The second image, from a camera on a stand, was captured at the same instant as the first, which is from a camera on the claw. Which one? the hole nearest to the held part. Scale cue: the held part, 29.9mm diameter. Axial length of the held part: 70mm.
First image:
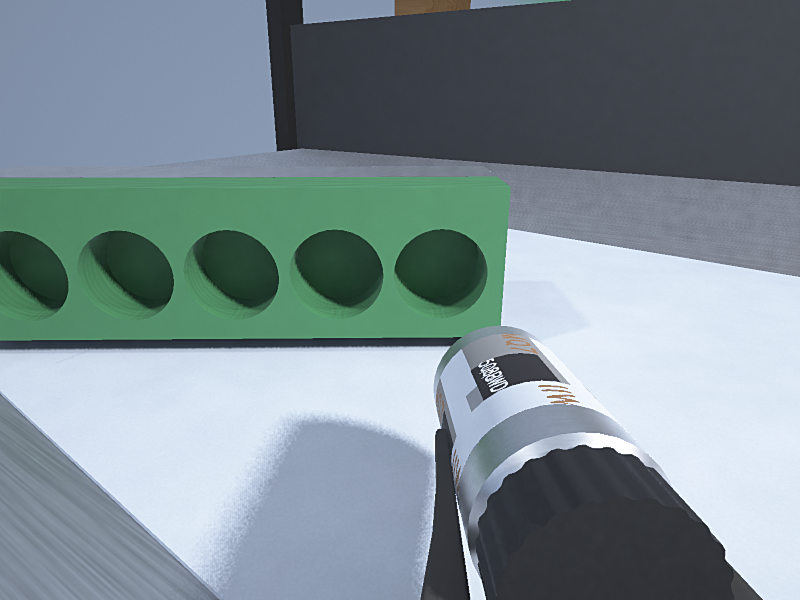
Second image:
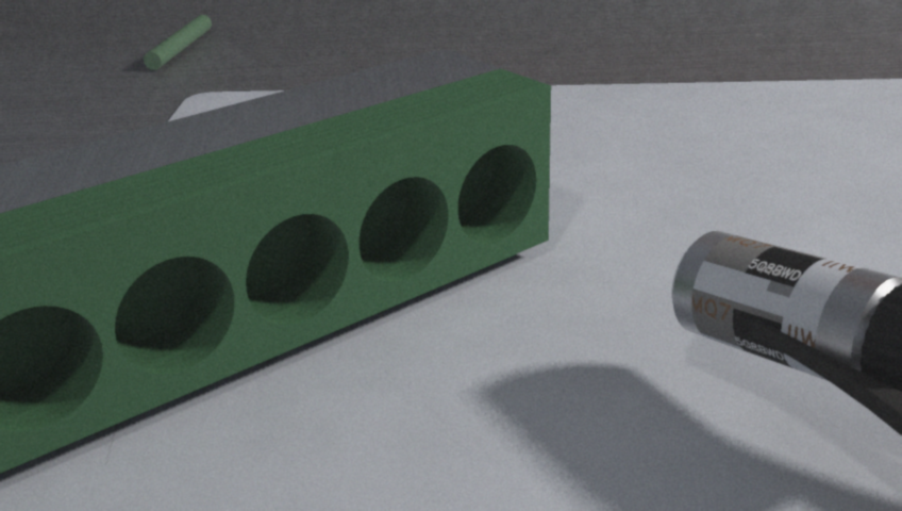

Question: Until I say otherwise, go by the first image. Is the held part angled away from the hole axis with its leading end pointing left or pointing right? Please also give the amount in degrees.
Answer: 3° left

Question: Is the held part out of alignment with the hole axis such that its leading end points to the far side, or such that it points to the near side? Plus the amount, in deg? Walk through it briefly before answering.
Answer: Leading end at [495, 383]
50 mm back along its center line: [560, 506]
If it were straight, that would be at [554, 543]
The difference has a component of 31.9 px to the near side
At about 5.11 px/mm, that's 31.9 / 5.11 = 6.2 mm
Its tail end leans asin(6.2 / 50) = 7° that way, so its leading end points to the far side
=> 7° to the far side

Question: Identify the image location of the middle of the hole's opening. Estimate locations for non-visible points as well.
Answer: [440, 275]

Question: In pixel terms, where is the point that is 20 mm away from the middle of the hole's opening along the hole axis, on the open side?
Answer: [446, 293]

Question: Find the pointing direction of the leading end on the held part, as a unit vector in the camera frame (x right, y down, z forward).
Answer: [-0.02, -0.22, 0.97]

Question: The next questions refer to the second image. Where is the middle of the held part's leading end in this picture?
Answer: [701, 280]

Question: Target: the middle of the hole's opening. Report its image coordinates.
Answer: [498, 194]

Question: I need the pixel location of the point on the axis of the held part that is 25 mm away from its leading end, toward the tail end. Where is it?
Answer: [776, 303]

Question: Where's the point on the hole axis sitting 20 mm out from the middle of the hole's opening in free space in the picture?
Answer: [538, 214]

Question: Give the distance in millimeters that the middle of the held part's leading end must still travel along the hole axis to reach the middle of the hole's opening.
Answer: 82.0 mm

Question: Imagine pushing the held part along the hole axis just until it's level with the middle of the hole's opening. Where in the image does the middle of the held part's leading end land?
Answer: [510, 191]

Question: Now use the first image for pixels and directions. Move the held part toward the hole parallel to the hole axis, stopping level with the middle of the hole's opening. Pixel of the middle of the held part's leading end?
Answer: [455, 276]

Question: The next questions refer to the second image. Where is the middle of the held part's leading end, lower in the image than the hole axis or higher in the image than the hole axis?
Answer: Higher

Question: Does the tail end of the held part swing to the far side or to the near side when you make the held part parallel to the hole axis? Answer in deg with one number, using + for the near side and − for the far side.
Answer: -4

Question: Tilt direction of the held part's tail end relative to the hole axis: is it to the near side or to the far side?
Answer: Near side
